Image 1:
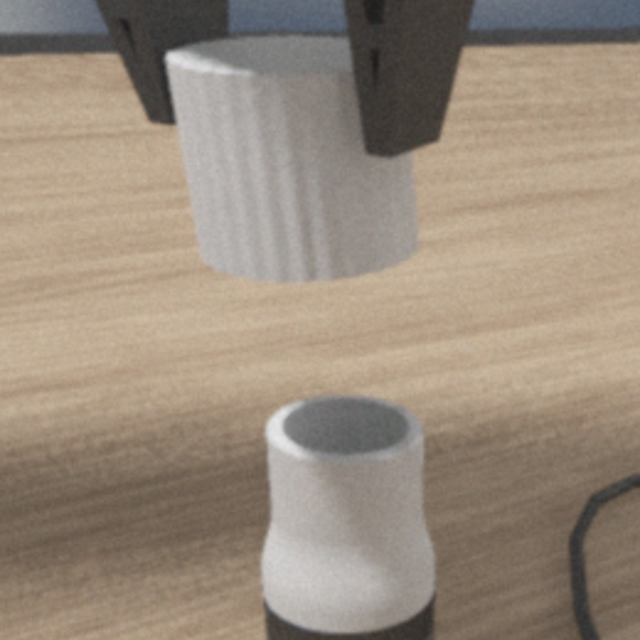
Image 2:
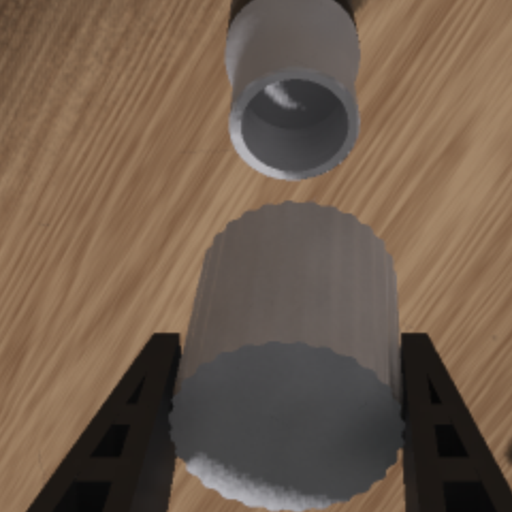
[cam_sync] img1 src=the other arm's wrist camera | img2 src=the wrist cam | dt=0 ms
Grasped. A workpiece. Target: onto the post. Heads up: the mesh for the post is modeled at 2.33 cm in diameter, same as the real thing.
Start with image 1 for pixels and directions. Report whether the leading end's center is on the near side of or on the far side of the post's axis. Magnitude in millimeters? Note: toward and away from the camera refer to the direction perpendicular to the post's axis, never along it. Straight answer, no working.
Near side, 5.8 mm
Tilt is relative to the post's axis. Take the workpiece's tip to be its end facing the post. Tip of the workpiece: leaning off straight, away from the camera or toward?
Toward
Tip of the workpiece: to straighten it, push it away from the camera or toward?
Away
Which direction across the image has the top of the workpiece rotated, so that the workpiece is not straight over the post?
Left
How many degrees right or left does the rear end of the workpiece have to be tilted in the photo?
5° right.
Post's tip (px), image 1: (346,425)
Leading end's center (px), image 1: (312,247)
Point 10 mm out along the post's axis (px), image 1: (344,365)
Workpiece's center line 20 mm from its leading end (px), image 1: (293,93)
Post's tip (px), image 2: (294,126)
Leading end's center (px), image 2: (298,280)
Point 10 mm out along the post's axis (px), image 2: (295,160)
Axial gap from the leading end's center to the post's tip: 29.9 mm
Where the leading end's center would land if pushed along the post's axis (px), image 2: (295,160)
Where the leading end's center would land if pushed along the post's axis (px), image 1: (319,443)
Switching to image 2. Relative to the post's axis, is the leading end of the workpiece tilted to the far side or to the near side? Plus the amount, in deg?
Near side, 1 degree
